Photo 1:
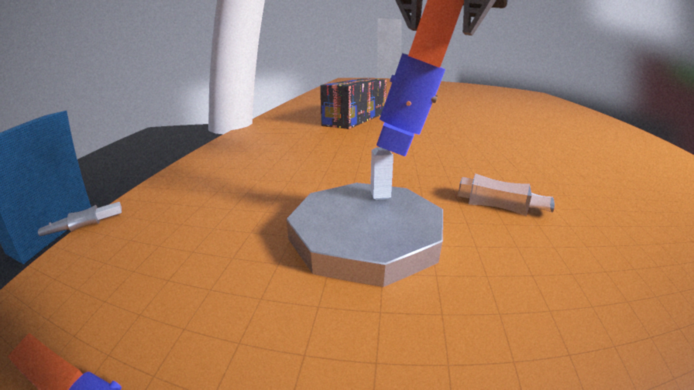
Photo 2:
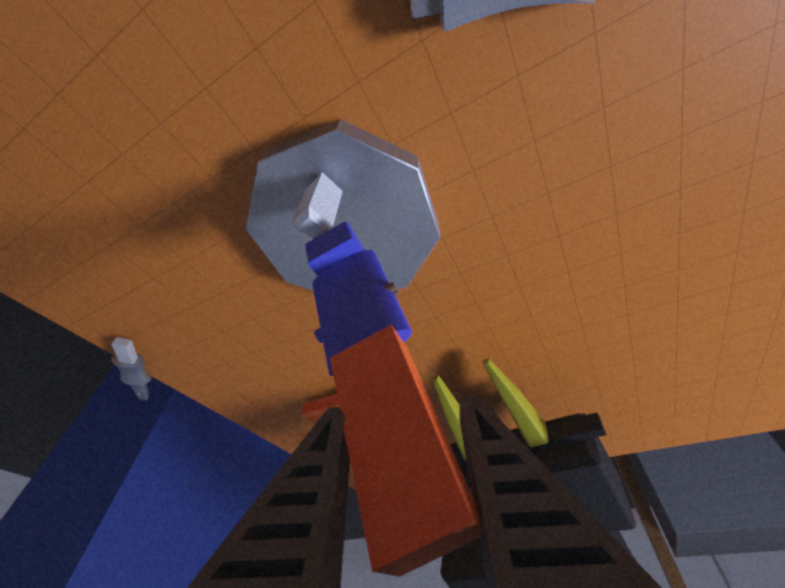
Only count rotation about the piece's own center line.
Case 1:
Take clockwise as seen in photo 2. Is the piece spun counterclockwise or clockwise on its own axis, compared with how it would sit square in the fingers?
counterclockwise
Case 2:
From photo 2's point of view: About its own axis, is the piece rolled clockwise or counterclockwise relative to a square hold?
counterclockwise
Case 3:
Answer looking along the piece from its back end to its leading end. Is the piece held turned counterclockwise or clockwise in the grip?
counterclockwise
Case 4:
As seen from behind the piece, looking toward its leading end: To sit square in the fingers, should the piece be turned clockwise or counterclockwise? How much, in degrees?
clockwise, 17°
